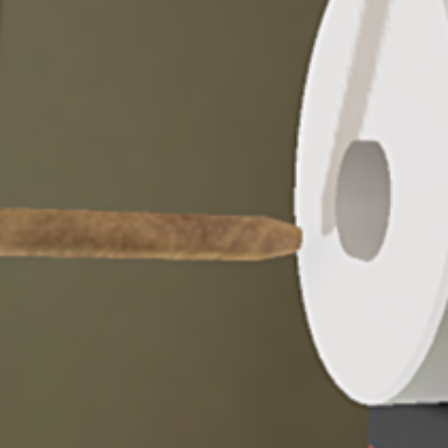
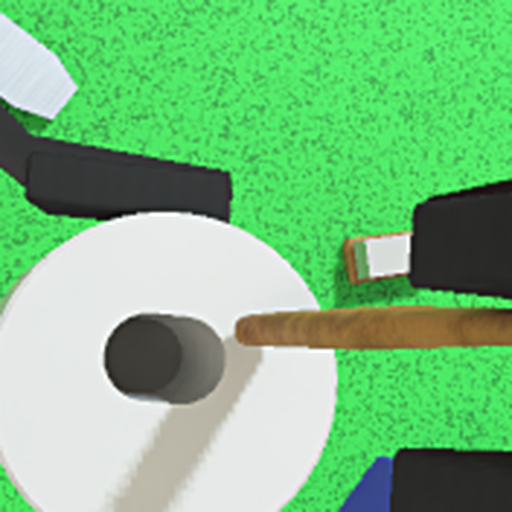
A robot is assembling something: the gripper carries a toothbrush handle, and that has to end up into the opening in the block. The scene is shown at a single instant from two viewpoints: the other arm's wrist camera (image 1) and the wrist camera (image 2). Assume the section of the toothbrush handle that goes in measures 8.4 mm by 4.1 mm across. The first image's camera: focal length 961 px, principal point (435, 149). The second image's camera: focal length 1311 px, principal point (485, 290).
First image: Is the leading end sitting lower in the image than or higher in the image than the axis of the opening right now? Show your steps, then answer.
Leading end at (296, 239), opening at (361, 199)
Gap along the axis ≈ 3.0 mm
Pushed straight in, it lands at (323, 240)
Its miss has a component of 42.6 px toward the bottom of the picture
Scale that way ≈ 9.56 px/mm
Offset = 42.6 / 9.56 = 4.5 mm
So: Lower

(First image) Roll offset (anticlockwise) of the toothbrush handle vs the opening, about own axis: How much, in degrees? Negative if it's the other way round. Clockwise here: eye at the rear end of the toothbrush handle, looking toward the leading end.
12

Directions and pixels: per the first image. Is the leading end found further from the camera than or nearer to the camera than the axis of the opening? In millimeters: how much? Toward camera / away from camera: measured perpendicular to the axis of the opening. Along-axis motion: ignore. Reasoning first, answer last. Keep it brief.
Leading end at (296, 239), opening at (361, 199)
Gap along the axis ≈ 3.0 mm
Pushed straight in, it lands at (323, 240)
Its miss has a component of 35.7 px further from the camera
Scale that way ≈ 3.08 px/mm
Offset = 35.7 / 3.08 = 11.6 mm
So: Further, 11.6 mm
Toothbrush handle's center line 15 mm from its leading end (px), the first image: (154, 236)
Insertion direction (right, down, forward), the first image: [0.91, 0.06, 0.41]
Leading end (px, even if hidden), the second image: (256, 328)
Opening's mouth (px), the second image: (165, 358)
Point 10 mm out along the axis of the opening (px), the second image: (178, 360)
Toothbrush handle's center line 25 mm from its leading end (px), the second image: (311, 328)
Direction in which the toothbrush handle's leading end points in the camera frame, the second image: [-0.42, 0.03, 0.91]
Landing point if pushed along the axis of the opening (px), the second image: (251, 328)

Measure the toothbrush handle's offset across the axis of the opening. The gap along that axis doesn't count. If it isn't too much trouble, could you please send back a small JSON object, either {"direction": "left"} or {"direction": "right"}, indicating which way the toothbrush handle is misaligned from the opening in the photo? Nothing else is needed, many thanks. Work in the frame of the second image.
{"direction": "right"}
